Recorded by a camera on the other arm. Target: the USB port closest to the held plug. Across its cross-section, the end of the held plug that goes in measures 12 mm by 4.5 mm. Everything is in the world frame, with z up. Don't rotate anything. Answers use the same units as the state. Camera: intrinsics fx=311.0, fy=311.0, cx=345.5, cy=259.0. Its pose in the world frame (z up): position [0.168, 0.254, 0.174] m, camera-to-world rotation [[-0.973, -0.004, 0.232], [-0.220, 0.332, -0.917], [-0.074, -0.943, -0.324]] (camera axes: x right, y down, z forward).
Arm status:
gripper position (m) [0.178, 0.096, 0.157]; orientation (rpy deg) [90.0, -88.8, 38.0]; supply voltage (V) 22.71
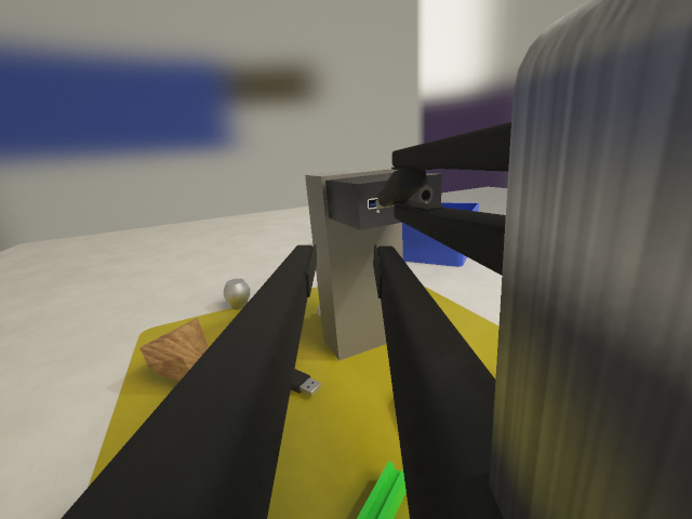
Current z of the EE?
0.157
